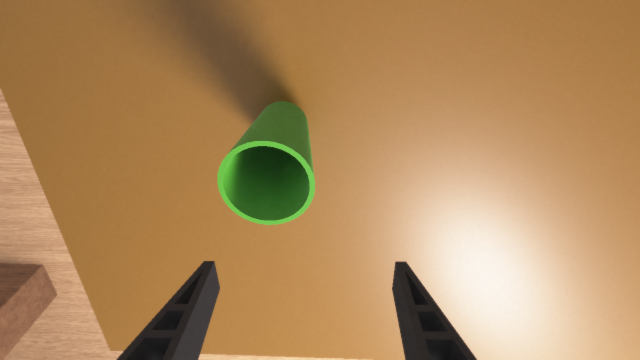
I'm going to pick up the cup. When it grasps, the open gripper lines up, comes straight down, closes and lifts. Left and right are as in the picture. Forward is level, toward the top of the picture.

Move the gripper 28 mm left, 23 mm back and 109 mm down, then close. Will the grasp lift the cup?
Yes

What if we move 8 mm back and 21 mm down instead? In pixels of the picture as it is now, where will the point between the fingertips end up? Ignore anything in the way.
(307, 256)
